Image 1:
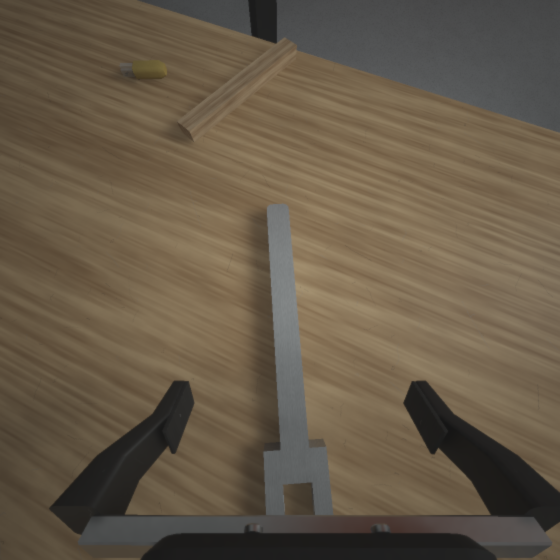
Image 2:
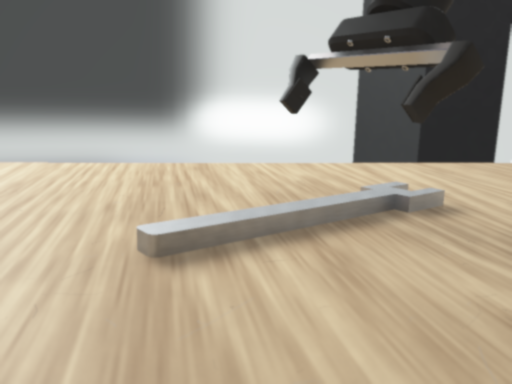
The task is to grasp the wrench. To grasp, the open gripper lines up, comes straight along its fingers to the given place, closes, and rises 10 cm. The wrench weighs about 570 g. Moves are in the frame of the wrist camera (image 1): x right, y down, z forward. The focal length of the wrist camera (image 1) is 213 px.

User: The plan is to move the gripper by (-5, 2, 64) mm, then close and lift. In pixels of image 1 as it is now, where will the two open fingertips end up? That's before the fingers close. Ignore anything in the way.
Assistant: (218, 352) and (353, 352)

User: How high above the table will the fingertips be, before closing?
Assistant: 11 mm

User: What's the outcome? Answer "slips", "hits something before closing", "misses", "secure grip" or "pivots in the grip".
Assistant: secure grip
